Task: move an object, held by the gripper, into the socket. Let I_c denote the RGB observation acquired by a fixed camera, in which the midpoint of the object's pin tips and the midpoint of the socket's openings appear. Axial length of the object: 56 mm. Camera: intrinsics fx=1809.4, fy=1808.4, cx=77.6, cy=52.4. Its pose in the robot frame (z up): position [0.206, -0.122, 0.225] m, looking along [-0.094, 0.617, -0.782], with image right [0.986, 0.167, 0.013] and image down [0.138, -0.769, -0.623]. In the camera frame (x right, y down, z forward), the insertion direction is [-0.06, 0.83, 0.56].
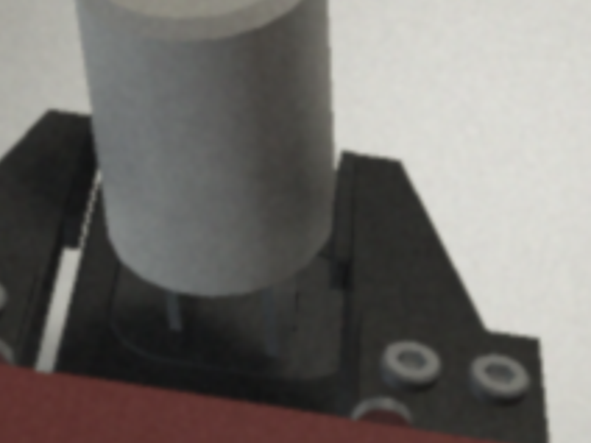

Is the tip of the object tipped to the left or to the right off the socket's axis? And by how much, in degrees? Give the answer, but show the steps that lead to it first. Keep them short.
Tip at [233, 326]
30 mm back along its center line: [215, 140]
If it were straight, that would be at [263, 129]
The difference has a component of 45.2 px to the left
At about 8.92 px/mm, that's 45.2 / 8.92 = 5.1 mm
Its tail end leans asin(5.1 / 30) = 10° that way, so its tip points to the right
So: right, 10°
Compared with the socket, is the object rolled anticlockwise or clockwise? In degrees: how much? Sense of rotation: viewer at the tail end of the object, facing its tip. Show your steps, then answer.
Across its tip, its midline runs from [180, 312] to [288, 341]
Matched to the socket, that would run from [176, 325] to [292, 328]
So it's rolled about 18° clockwise
So: clockwise, 18°
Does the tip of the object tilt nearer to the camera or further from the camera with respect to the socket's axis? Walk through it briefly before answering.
If it were straight, the object would be seen about 48° from end-on
It's seen about 44° from end-on
Its tail end leans 48 - 44 = 4° nearer to the camera, so its tip points further from the camera
So: further
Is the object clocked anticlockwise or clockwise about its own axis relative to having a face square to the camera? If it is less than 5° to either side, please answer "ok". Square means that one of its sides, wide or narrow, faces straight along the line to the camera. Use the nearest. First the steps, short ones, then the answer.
Across its tip, its midline runs from [180, 312] to [288, 341]
Square to the camera, that would run from [175, 331] to [291, 321]
So it's rolled about 27° clockwise
So: clockwise
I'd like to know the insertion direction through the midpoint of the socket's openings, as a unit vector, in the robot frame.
[0.00, -0.30, -0.95]
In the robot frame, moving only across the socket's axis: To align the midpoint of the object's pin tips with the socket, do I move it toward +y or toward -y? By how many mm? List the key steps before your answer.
Move to the right ≈ -0.1 mm, along [1.00, -0.02, 0.00]
Move further from the camera ≈ 6.2 mm, along [0.02, 0.95, -0.30]
y: -0.1 × -0.02 + 6.2 × 0.95 = 5.9 mm
So: +y, 5.9 mm
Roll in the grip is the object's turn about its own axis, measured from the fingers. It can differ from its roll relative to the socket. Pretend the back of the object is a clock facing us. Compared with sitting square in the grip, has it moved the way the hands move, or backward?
It has moved the way the hands move, 17°.
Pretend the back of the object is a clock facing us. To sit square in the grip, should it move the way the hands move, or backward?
It should move backward, 17°.
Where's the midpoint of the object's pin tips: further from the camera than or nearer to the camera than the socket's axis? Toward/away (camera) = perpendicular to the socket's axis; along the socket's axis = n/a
nearer
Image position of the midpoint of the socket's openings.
[236, 302]
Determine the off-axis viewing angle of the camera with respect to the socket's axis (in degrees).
49°
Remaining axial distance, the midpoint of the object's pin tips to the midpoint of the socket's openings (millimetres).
1.4 mm
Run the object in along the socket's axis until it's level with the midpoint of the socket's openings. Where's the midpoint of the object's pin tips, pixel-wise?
[232, 335]
